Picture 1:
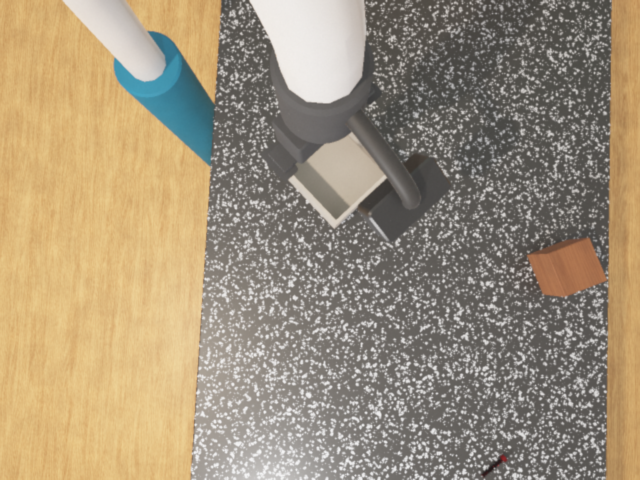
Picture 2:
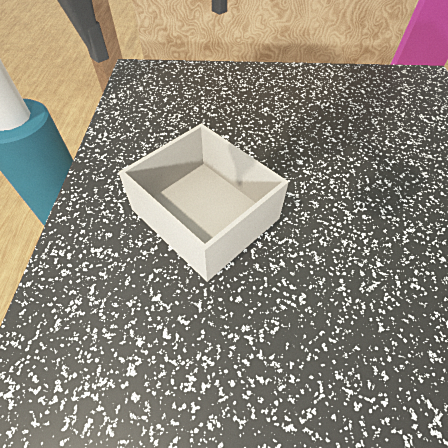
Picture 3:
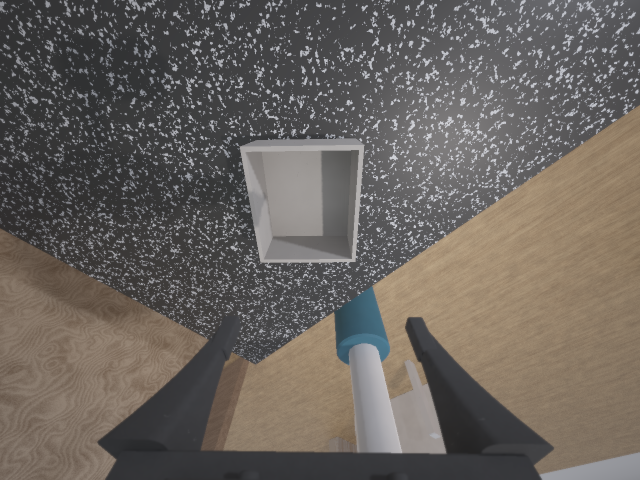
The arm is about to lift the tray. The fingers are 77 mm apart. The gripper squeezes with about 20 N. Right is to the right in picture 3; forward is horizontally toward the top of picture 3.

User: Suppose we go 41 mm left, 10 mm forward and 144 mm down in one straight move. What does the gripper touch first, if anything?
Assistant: Nothing
